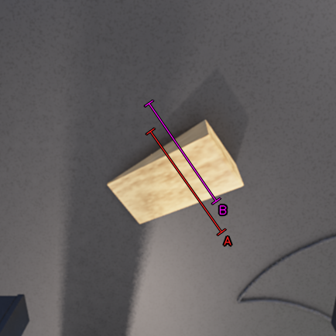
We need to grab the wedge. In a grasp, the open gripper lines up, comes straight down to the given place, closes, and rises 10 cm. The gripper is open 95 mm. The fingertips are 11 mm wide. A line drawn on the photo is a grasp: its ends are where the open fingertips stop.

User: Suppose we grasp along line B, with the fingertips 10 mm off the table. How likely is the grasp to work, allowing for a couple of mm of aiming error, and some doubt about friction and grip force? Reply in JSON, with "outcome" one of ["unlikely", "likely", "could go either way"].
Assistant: {"outcome": "likely"}
